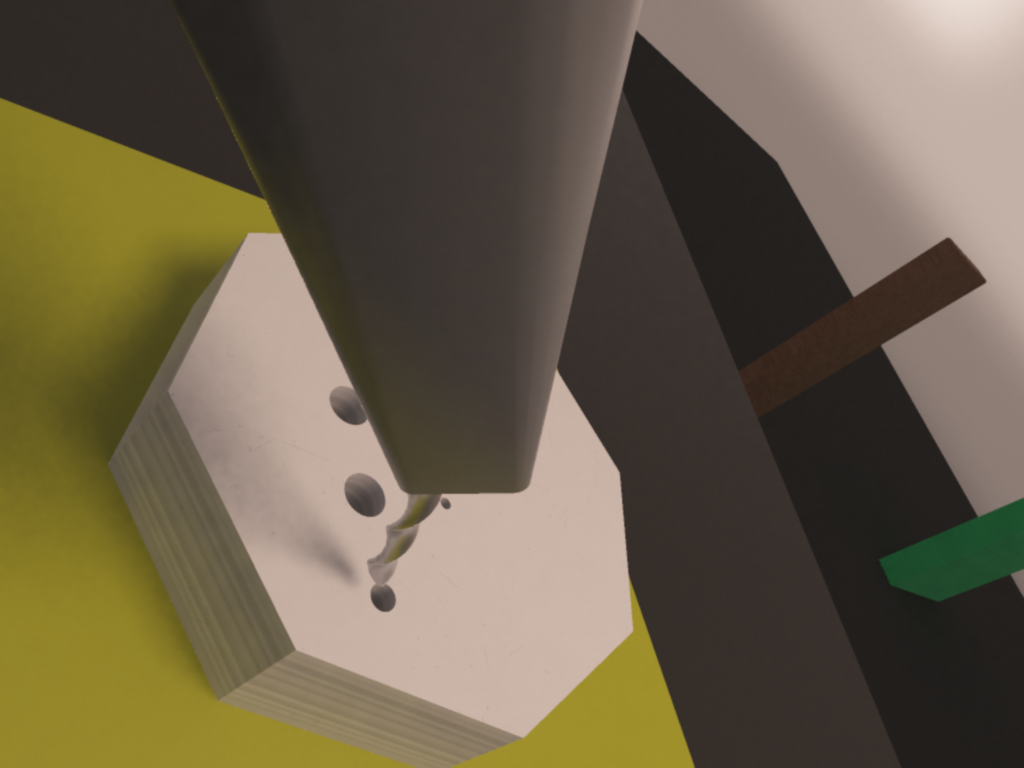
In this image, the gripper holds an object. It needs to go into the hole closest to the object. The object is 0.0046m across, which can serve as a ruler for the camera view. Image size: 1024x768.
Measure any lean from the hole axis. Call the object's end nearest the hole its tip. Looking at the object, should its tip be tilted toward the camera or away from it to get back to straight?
toward
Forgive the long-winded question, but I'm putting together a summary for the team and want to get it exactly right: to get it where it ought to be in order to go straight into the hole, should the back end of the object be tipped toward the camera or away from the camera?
Away
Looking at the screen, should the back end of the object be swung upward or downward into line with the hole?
downward
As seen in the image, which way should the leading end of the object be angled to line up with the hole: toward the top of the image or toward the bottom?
top
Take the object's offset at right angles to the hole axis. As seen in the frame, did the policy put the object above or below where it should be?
Above
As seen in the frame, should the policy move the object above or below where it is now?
Below
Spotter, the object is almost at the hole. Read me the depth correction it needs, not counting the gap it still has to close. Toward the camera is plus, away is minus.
-3.4 mm
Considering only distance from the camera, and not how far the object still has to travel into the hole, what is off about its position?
It is too close to the camera
